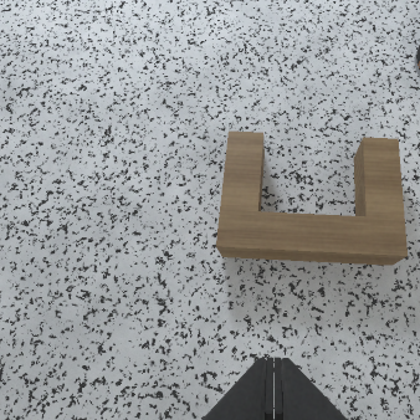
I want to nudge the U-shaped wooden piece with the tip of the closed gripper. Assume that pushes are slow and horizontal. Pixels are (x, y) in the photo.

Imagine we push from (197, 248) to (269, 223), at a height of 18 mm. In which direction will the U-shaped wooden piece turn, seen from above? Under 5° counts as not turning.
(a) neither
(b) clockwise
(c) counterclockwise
a
